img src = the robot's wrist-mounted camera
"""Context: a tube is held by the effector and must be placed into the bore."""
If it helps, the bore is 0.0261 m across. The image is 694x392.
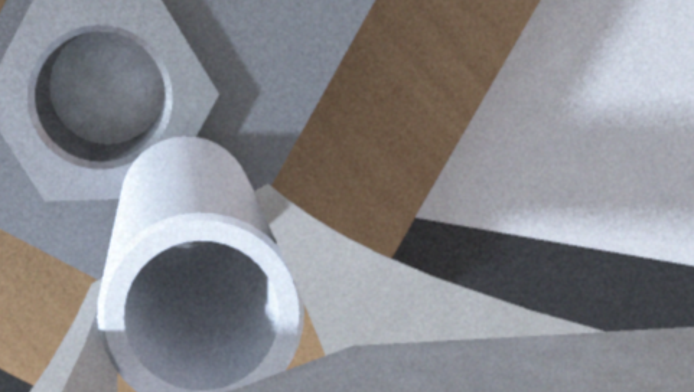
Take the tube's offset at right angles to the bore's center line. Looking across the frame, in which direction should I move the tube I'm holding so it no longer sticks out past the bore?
To the left.
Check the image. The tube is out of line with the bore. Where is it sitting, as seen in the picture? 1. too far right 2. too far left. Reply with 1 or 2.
1
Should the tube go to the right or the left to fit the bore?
It should go to the left.
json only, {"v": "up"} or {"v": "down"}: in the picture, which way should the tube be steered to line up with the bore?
{"v": "up"}
